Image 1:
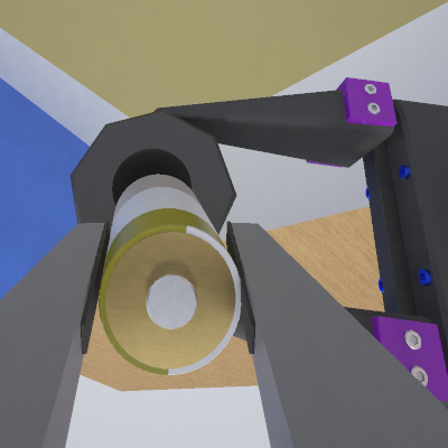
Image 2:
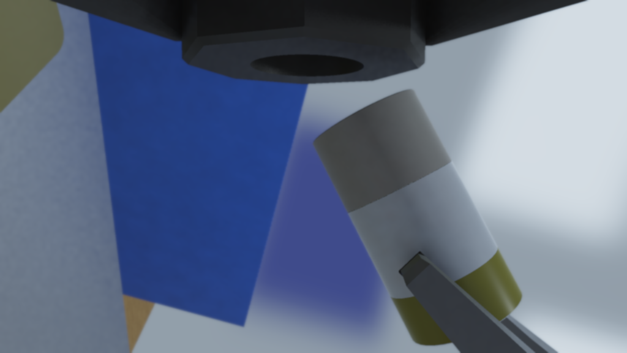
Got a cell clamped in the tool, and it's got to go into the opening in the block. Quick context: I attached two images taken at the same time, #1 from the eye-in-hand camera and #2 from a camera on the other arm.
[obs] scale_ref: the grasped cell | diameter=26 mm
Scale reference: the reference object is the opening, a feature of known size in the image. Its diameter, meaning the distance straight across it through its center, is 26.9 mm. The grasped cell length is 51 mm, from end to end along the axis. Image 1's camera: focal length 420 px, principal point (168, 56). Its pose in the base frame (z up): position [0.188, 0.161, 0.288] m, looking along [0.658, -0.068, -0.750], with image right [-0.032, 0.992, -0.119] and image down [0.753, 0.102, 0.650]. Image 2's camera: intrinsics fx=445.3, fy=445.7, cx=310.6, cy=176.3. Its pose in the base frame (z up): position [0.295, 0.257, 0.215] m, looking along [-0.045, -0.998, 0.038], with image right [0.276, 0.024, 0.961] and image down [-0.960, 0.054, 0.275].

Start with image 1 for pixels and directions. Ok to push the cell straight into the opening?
No. Tilt the cell's back end 4 degrees left and 28 degrees toward the top of the picture, pivoting on its tip. Shift the cell 2.5 mm left and 13.2 mm toward the top of the picture. Then slide it straight in.
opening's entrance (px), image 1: (151, 186)
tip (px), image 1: (157, 218)
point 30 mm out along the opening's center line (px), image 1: (148, 154)
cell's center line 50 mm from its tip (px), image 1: (171, 299)
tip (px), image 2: (362, 117)
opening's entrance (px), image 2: (307, 66)
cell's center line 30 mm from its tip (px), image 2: (423, 234)
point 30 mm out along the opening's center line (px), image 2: (305, 192)
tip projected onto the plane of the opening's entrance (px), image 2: (363, 64)
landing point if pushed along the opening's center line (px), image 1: (158, 227)
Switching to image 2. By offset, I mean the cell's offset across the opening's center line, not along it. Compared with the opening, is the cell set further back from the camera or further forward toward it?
Further forward
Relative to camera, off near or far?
Near
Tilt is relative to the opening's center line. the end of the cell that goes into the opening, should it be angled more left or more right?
right
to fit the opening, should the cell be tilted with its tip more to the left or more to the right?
right
